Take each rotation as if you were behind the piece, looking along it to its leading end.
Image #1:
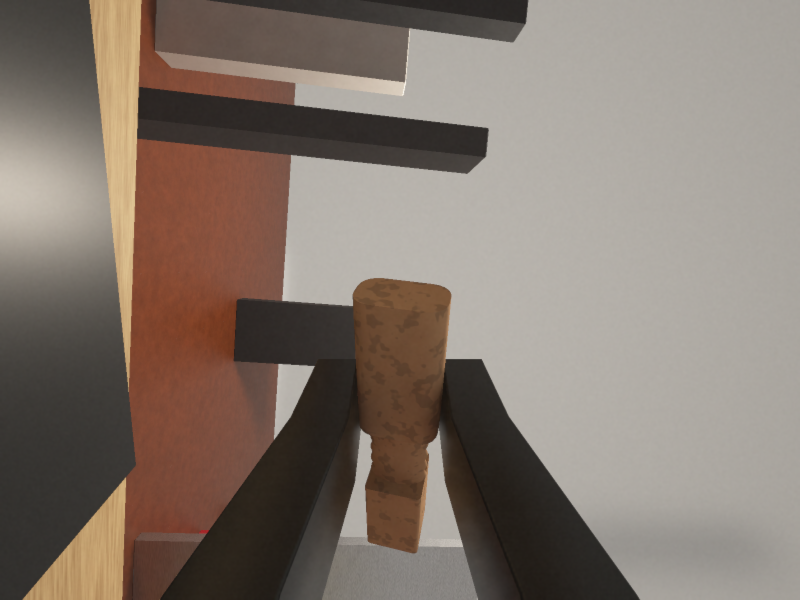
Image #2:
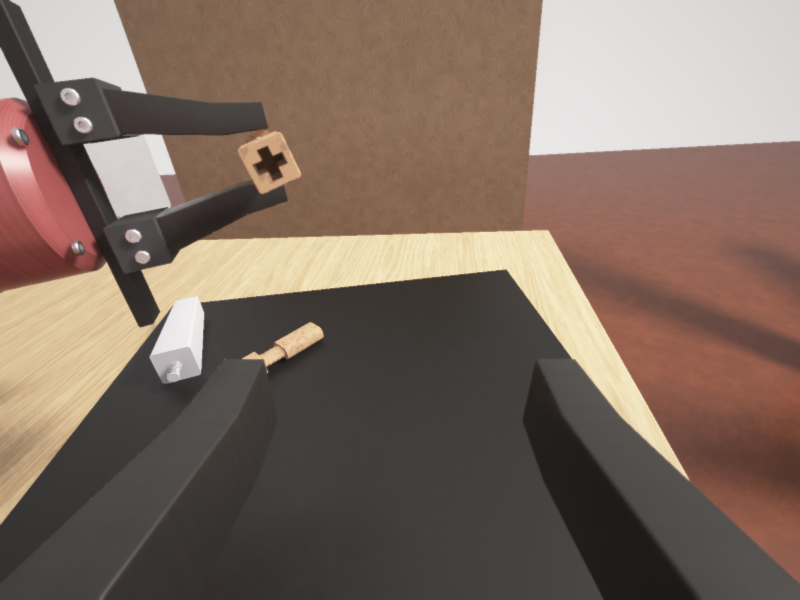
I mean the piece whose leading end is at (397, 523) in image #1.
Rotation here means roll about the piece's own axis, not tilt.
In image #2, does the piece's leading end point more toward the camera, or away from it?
toward
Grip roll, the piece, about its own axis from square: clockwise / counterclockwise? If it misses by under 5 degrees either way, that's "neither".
clockwise
